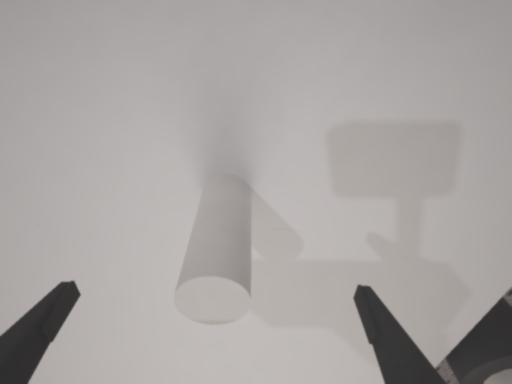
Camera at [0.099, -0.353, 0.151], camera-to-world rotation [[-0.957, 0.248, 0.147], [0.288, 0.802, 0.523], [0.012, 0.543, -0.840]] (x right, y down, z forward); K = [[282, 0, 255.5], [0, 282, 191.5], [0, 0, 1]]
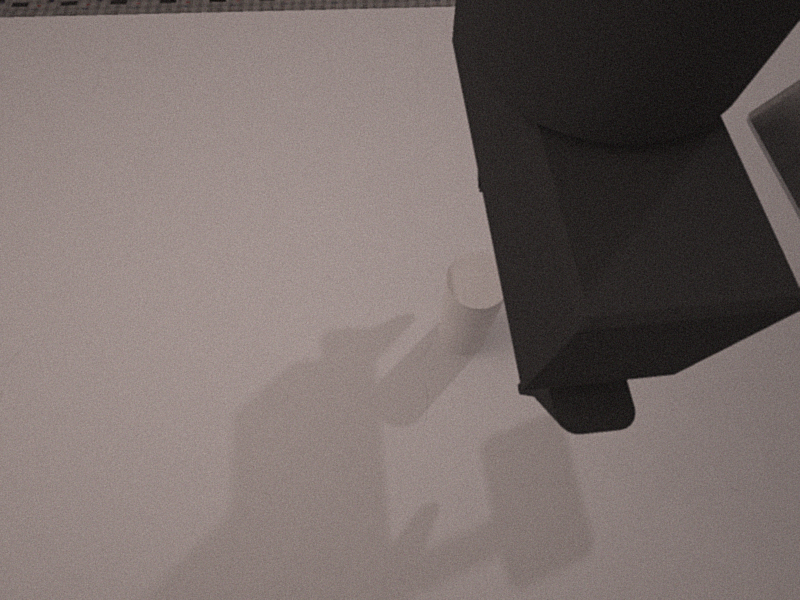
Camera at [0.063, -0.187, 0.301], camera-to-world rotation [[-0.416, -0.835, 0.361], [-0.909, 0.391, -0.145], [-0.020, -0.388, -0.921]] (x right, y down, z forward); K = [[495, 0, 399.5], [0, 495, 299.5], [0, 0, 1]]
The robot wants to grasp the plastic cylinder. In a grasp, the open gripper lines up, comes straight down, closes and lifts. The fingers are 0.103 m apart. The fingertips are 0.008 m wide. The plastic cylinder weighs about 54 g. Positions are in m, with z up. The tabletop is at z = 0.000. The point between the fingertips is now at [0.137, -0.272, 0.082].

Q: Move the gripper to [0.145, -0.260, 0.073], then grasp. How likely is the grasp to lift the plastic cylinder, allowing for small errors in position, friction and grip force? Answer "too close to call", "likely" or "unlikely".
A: likely

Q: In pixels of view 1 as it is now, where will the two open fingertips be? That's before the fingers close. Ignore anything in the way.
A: [92, 291] and [332, 294]

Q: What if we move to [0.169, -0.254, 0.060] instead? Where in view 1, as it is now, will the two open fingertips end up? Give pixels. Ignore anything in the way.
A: [67, 286] and [279, 289]

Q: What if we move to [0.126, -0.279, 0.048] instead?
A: [130, 211] and [355, 215]

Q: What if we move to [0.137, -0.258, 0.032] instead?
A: [141, 227] and [330, 231]

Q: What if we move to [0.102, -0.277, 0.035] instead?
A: [185, 185] and [395, 190]
